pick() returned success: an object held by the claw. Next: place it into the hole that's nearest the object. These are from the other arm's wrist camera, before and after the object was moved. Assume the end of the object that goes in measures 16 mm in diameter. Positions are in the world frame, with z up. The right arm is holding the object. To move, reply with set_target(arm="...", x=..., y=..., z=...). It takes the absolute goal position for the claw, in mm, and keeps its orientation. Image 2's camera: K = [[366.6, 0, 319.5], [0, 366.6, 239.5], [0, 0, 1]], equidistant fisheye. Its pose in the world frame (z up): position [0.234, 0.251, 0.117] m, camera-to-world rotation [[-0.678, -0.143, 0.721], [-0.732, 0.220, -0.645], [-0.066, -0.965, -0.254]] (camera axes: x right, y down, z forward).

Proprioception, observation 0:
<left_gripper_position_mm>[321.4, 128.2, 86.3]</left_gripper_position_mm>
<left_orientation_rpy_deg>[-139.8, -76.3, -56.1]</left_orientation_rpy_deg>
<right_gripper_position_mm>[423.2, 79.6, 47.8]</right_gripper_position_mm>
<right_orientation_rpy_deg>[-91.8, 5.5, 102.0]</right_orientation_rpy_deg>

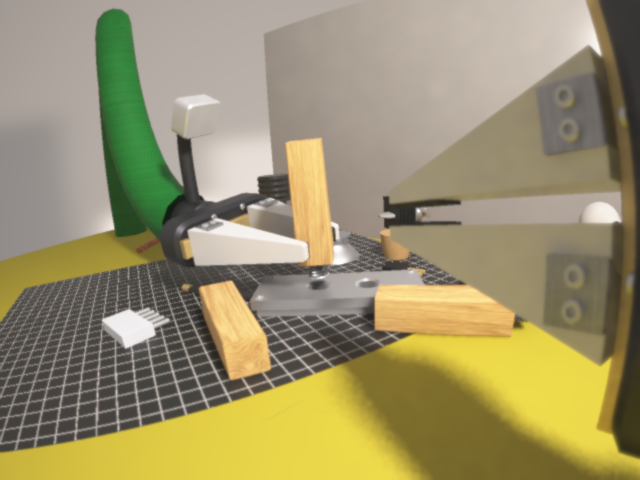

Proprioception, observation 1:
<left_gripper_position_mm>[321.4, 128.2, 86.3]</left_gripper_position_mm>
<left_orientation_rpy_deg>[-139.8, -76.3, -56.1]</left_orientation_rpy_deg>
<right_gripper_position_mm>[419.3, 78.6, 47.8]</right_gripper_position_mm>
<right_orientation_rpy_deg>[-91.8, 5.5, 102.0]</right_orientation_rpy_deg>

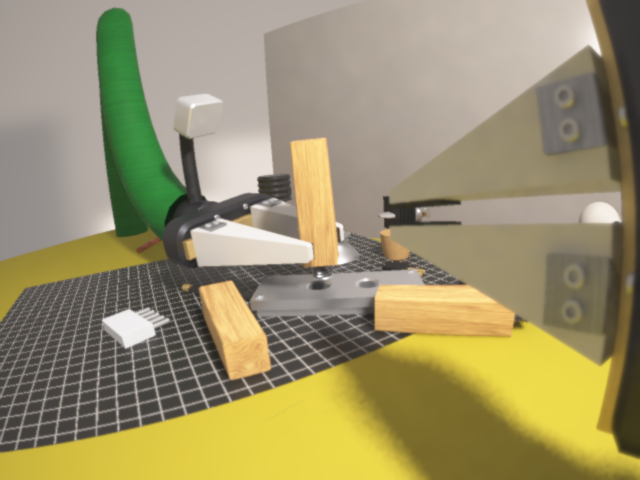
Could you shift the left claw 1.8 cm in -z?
set_target(arm="left", x=321.4, y=128.2, z=68.3)
